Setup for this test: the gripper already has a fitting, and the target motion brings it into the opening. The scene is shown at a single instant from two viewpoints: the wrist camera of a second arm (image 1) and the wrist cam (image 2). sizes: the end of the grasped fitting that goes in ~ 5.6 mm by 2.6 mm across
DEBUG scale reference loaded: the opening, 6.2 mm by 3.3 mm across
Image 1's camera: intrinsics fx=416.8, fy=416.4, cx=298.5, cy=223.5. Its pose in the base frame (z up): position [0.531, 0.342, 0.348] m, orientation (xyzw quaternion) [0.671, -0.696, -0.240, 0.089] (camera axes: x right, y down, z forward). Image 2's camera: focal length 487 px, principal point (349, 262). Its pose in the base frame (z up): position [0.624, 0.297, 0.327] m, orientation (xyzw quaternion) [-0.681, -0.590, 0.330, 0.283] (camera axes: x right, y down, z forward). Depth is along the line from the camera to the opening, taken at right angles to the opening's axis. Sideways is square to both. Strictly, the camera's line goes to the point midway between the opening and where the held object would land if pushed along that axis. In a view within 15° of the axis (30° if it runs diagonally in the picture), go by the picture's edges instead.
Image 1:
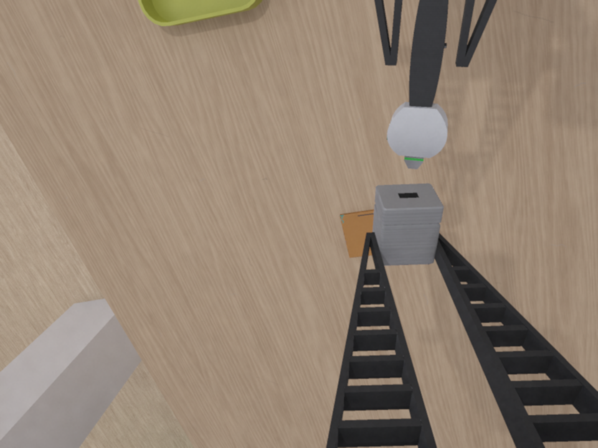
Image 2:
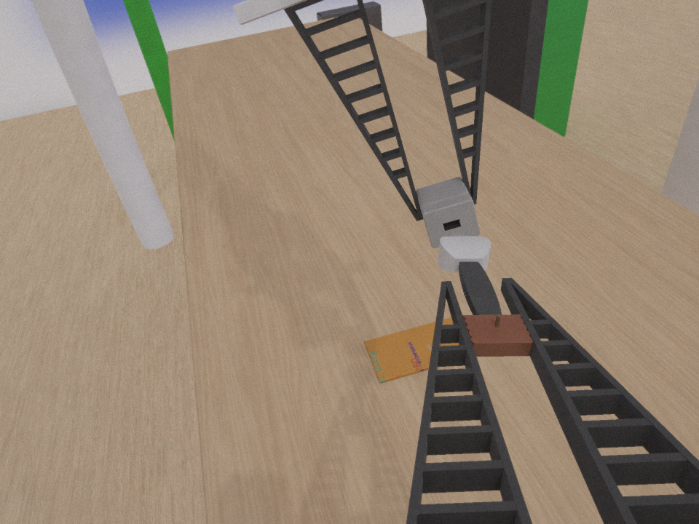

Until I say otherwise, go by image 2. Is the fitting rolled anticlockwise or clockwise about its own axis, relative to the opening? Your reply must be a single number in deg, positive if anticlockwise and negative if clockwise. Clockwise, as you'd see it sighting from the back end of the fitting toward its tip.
-18

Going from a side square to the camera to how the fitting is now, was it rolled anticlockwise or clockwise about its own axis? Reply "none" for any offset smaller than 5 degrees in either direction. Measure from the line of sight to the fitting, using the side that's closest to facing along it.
Clockwise

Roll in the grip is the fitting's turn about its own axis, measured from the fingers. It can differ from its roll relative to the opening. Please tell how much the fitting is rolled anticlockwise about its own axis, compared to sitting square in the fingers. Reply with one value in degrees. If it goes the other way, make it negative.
-3

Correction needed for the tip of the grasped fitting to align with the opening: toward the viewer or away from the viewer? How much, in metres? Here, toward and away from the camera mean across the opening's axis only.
Away, 0.001 m
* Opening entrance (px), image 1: (408, 195)
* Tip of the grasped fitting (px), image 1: (412, 167)
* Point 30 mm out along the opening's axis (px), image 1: (419, 104)
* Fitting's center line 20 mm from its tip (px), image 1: (420, 103)
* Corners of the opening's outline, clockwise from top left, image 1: (397, 193), (416, 192), (419, 197), (399, 198)
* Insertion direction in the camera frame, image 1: [0.04, 0.83, 0.56]
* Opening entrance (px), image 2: (452, 225)
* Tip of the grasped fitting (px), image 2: (456, 235)
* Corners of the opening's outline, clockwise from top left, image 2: (442, 223), (459, 219), (461, 226), (444, 231)
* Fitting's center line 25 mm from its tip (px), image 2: (472, 274)
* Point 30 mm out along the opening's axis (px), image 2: (468, 268)
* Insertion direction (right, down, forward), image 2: [0.00, -0.53, 0.85]
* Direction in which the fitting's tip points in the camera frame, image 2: [0.00, -0.53, 0.85]
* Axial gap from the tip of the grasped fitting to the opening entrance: 0.011 m
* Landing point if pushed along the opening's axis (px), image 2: (451, 222)
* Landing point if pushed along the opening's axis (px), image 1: (409, 197)
